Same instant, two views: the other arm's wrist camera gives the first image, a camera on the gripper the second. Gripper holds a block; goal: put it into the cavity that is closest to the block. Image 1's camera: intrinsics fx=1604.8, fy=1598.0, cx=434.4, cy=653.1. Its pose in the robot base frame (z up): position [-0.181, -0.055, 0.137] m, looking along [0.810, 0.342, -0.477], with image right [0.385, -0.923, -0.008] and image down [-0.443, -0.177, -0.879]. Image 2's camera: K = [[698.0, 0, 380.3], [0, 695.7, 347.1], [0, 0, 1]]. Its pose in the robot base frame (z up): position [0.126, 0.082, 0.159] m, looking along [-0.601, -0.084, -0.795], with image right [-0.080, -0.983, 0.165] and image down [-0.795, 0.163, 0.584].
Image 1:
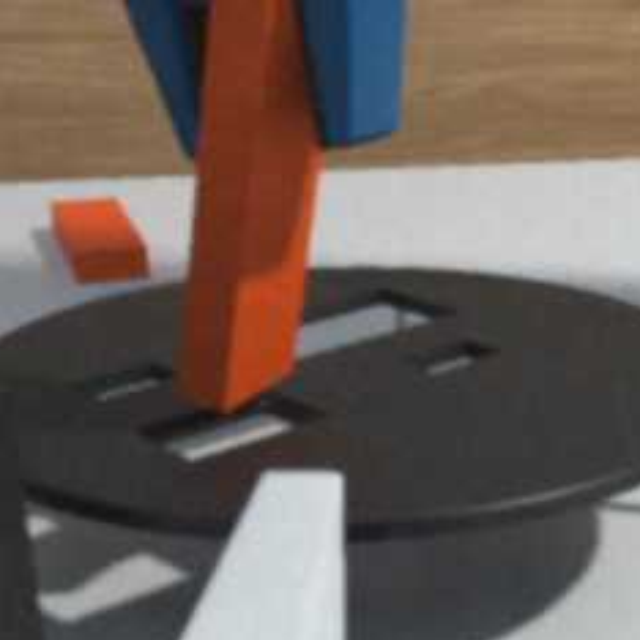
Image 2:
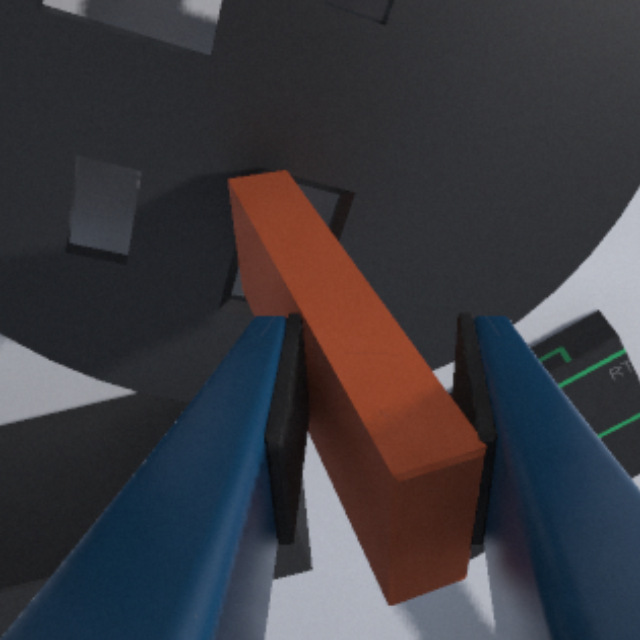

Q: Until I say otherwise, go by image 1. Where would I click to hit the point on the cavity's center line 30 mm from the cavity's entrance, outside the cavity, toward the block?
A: [219, 258]

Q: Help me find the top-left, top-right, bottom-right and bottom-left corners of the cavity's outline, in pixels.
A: [143, 430], [265, 394], [317, 414], [193, 453]

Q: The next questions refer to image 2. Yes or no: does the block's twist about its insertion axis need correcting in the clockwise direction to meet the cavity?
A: Yes

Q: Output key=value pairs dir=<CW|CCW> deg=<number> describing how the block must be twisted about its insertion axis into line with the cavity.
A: dir=CW deg=19.2

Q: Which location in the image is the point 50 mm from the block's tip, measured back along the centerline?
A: [360, 402]

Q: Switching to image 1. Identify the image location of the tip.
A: [235, 384]

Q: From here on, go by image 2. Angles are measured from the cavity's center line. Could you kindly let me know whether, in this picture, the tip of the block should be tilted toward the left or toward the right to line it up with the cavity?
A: The tip should be tilted toward the right.

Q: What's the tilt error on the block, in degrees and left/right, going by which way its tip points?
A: 13.0° left

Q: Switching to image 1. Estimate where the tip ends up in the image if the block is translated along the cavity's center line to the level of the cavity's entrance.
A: [237, 407]

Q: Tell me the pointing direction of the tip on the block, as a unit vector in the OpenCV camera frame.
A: [-0.17, 0.79, 0.59]

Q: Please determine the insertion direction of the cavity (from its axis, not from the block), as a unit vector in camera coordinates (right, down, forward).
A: [0.01, 0.88, 0.48]

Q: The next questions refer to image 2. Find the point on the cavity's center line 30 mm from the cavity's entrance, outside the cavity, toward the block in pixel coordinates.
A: [294, 341]

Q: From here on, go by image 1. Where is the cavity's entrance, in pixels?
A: [231, 422]

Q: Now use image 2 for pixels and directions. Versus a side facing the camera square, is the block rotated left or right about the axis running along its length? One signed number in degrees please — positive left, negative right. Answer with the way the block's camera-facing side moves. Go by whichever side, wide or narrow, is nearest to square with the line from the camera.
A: -21.0

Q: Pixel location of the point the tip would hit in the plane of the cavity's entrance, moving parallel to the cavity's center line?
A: [262, 220]

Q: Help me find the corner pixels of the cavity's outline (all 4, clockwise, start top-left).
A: [263, 179], [342, 199], [303, 318], [230, 304]

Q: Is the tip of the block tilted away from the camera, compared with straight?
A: No

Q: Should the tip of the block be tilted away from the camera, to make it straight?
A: Yes

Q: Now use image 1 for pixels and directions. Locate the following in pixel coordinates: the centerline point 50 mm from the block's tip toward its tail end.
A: [265, 118]

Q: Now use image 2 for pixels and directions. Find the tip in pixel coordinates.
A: [262, 231]

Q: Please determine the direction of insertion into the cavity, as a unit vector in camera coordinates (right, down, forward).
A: [-0.16, -0.58, 0.79]

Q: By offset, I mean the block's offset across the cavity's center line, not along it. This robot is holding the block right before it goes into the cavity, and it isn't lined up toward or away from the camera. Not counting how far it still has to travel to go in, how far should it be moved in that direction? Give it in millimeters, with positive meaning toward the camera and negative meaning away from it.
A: -7.3 mm

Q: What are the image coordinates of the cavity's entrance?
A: [284, 253]

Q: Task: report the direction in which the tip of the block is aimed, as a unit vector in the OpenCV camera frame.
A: [-0.38, -0.58, 0.72]

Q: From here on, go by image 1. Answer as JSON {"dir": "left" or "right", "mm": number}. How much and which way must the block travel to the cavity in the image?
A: {"dir": "left", "mm": 1.2}
